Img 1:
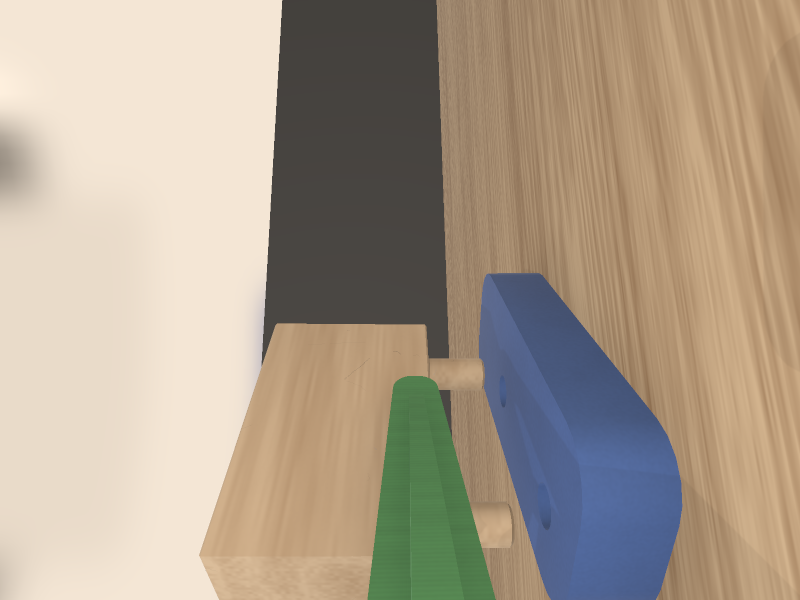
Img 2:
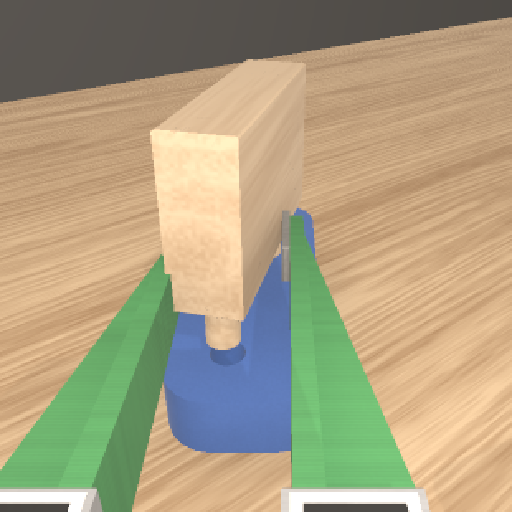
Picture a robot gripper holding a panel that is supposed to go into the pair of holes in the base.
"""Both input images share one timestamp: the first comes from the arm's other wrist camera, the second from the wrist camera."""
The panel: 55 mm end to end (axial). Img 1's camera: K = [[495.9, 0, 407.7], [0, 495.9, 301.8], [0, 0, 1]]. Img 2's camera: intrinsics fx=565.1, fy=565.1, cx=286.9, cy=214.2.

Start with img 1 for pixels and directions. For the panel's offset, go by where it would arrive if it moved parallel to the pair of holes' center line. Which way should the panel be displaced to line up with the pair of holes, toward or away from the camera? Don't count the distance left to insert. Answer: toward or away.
away
